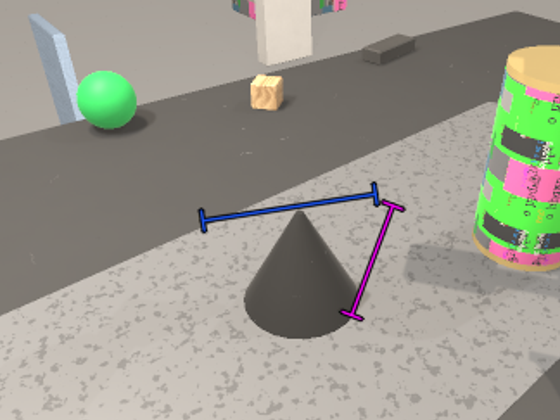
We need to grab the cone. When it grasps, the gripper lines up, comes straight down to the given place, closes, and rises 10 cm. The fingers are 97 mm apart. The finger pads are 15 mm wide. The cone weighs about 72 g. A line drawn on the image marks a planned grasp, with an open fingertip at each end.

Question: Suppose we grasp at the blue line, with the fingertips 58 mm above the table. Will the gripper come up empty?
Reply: Yes.
